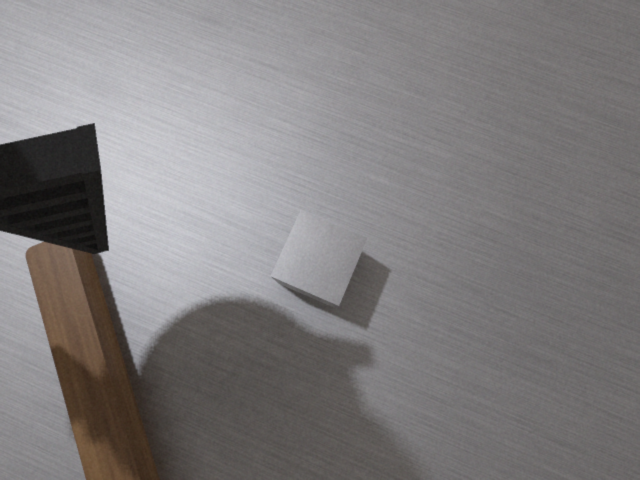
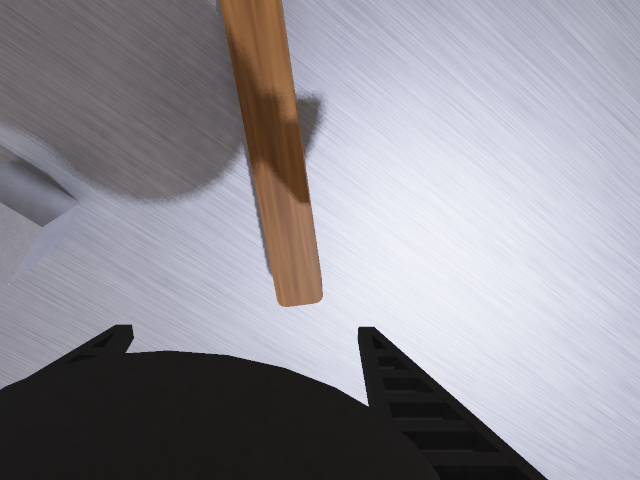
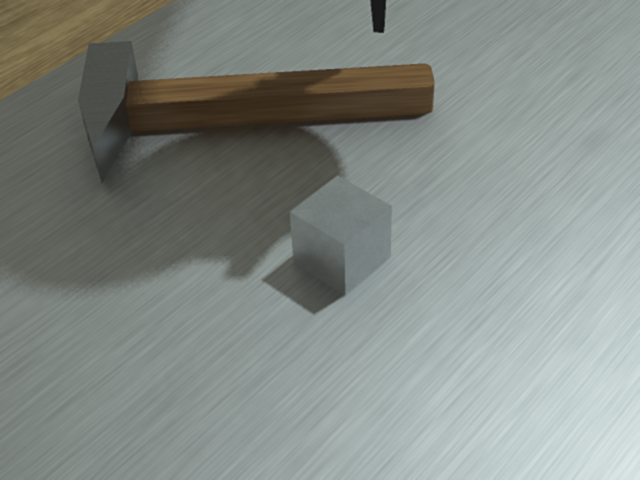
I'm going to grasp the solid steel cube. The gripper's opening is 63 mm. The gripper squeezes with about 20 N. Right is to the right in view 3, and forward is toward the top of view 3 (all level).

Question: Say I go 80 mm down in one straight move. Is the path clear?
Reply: No
